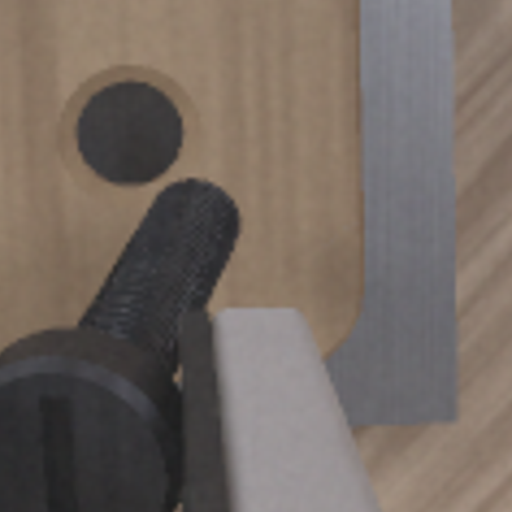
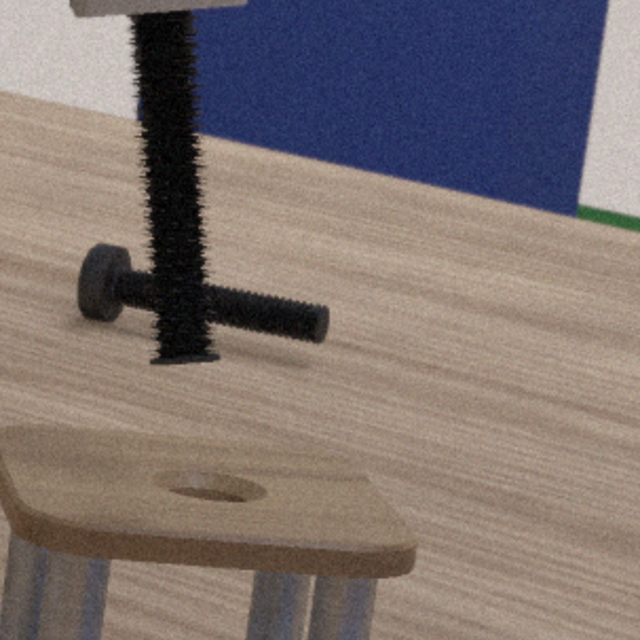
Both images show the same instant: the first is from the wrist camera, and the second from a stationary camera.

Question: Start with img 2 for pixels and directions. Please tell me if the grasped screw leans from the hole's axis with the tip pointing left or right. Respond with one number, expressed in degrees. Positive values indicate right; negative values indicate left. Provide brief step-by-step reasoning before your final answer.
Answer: Tip at (185, 363)
20 mm back along its center line: (168, 113)
If it were straight, that would be at (217, 116)
The difference has a component of 49.8 px left
At about 12.56 px/mm, that's 49.8 / 12.56 = 4.0 mm
Its tail end leans asin(4.0 / 20) = 12° that way, so its tip points right
Answer: 12

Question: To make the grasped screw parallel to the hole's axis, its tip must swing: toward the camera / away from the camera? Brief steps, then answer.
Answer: If it were straight, the grasped screw would be seen about 78° from end-on
It's seen about 89° from end-on
Its tail end leans 89 - 78 = 11° away from the camera, so its tip points toward the camera
Answer: Away

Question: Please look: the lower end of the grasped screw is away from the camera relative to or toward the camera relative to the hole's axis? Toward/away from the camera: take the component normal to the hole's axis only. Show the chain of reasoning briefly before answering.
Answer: Tip at (185, 363), hole at (209, 485)
Gap along the axis ≈ 10.8 mm
Pushed straight in, it lands at (168, 494)
Its miss has a component of 13.7 px toward the camera
Scale that way ≈ 2.93 px/mm
Offset = 13.7 / 2.93 = 4.7 mm
Answer: Toward
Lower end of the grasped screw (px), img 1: (195, 221)
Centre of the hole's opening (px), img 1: (130, 137)
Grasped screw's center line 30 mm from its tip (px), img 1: (90, 415)
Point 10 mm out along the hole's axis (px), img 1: (130, 156)
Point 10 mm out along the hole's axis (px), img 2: (225, 367)
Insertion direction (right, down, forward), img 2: [-0.13, 0.97, 0.18]
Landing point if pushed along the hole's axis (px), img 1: (190, 195)

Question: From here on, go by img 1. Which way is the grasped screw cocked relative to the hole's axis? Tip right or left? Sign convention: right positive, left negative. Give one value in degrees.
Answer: 12

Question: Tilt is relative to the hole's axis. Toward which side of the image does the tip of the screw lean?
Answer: Right

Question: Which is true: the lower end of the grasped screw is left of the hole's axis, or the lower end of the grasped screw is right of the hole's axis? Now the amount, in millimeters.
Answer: Right, 4.1 mm

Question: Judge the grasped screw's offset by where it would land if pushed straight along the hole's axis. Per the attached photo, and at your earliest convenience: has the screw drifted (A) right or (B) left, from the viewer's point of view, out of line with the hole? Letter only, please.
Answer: A
